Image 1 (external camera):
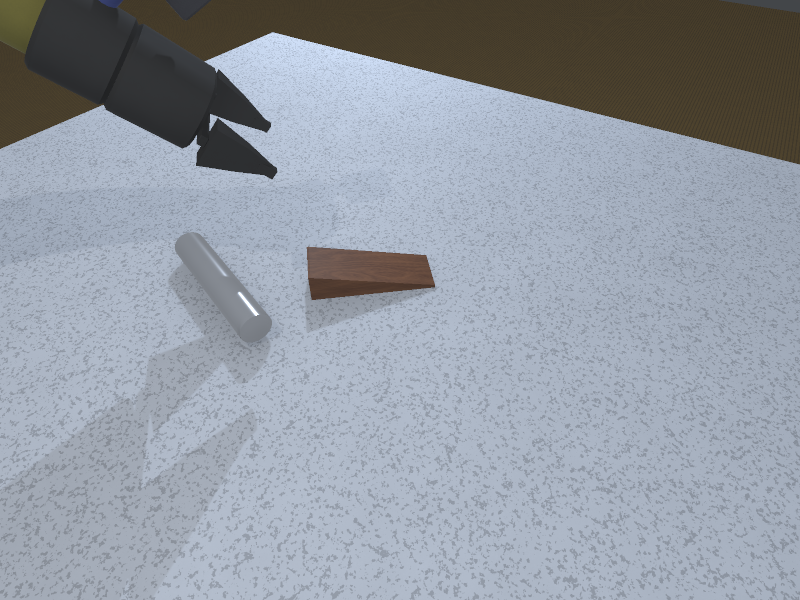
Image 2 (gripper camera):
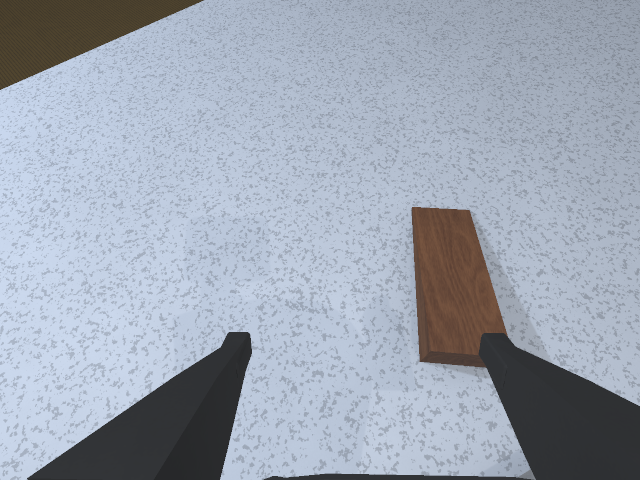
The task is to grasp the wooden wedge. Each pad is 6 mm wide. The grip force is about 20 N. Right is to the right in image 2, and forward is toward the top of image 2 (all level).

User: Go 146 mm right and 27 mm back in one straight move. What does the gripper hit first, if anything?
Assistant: Nothing
